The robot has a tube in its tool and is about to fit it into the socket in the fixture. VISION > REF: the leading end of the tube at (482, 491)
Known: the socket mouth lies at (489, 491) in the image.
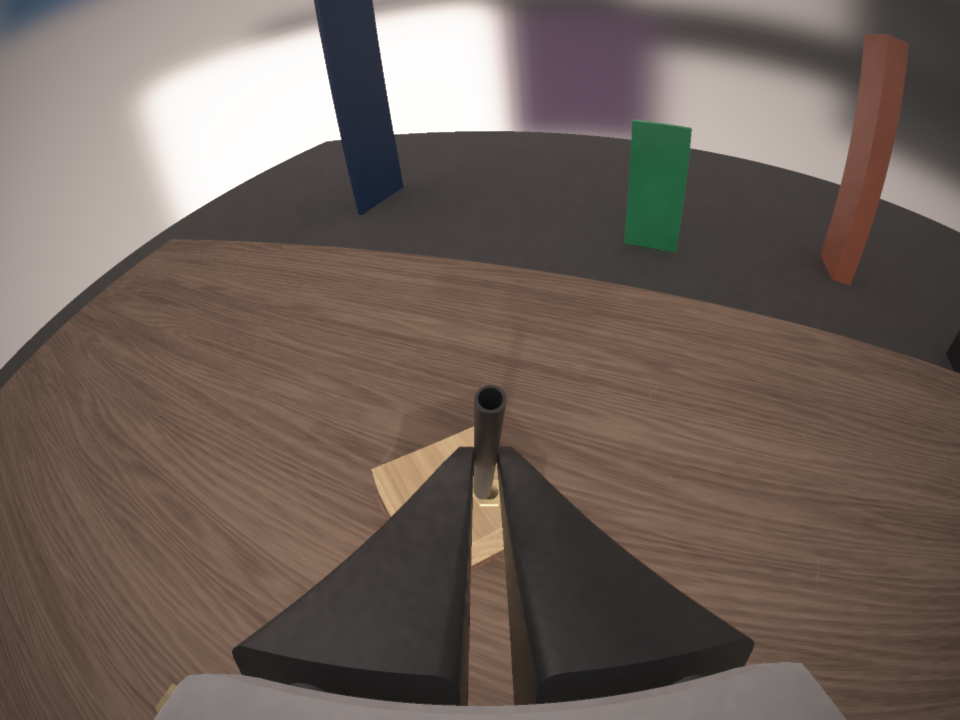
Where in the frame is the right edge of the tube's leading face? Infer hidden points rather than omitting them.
(491, 491)

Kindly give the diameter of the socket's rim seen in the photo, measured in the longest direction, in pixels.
19 px

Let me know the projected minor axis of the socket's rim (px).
16 px

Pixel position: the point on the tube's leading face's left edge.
(474, 491)

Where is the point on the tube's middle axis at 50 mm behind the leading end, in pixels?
(485, 458)

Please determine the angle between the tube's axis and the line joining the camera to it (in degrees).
13°

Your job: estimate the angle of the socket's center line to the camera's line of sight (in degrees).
33°

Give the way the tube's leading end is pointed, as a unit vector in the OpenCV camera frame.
[-0.01, 0.51, 0.86]

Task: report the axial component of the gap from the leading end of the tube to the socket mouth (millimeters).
7.4 mm

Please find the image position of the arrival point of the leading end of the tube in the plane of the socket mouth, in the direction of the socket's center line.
(482, 500)

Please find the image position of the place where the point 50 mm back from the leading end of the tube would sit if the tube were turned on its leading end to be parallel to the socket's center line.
(484, 413)

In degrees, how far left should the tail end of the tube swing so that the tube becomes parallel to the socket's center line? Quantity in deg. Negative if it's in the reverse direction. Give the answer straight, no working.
+1

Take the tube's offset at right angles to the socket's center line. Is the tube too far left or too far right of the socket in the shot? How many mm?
Left, 2.9 mm

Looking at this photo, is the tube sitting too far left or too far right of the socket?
It's sitting too far left.

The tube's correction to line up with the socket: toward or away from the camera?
Away

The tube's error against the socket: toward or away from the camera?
Toward

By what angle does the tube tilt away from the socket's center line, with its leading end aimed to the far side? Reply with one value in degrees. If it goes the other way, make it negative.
+20
